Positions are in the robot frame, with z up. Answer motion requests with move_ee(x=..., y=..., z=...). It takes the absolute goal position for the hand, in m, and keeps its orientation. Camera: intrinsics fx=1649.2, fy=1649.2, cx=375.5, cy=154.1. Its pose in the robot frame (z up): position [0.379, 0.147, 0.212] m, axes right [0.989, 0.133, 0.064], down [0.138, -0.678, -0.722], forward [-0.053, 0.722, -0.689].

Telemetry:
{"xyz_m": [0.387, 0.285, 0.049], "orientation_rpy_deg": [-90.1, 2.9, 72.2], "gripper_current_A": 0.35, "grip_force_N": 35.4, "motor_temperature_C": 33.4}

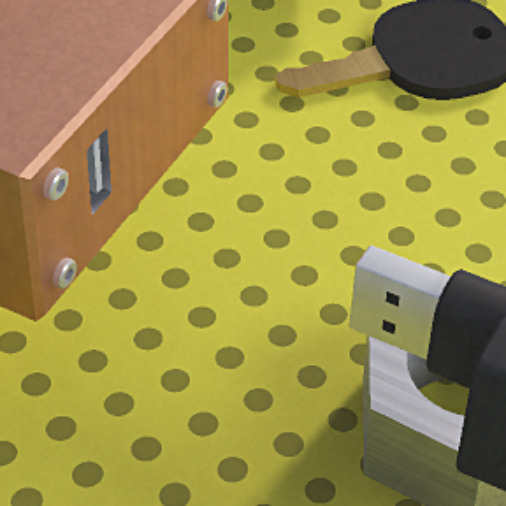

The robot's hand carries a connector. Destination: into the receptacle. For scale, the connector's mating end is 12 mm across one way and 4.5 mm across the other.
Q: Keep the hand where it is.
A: move_ee(x=0.387, y=0.285, z=0.049)
